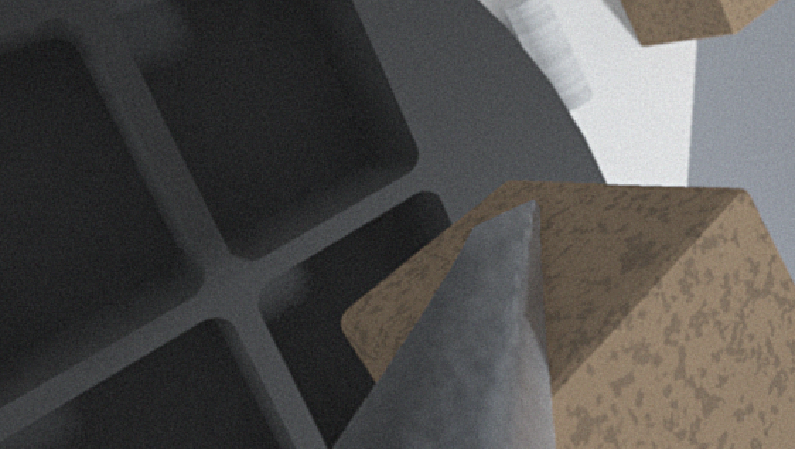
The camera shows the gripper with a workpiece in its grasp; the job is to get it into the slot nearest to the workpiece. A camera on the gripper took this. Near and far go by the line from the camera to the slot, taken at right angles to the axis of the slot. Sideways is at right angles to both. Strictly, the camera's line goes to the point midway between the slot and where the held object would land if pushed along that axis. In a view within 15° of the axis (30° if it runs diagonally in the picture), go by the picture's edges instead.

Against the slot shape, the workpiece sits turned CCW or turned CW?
CCW

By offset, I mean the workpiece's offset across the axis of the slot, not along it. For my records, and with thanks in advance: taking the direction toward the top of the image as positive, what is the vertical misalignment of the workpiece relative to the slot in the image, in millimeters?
+6.5 mm

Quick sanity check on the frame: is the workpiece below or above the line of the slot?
Above
